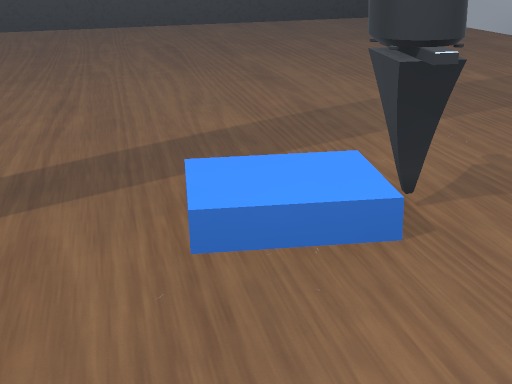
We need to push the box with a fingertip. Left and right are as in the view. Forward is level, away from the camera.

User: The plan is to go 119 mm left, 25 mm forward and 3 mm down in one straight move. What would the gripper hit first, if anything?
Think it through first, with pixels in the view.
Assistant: Path of the gripper's tip: (407, 192) to (190, 187)
Height above the table: 9 mm to 6 mm
After 12 mm, a finger hits the box at (377, 170).
Answer: The box
